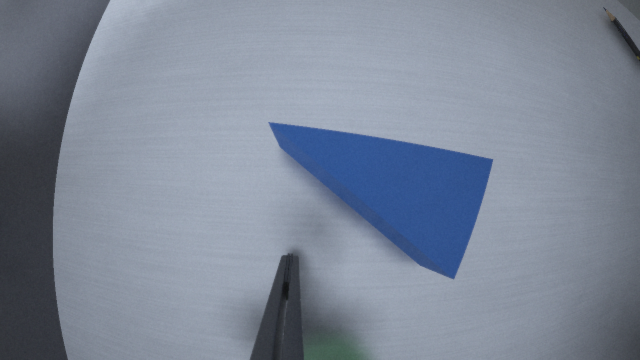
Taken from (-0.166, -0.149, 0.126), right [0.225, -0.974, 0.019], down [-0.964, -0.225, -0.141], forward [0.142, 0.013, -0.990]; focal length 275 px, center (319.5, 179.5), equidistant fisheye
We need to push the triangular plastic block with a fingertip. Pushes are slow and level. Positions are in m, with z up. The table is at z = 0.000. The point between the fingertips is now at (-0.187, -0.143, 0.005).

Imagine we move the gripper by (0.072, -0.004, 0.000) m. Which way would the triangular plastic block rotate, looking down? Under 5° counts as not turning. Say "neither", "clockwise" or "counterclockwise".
clockwise

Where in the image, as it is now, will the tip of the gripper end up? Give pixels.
(336, 111)

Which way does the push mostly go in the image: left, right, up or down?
up

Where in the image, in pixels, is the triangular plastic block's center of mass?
(400, 192)

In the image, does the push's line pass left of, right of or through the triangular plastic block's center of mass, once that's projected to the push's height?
Left of it
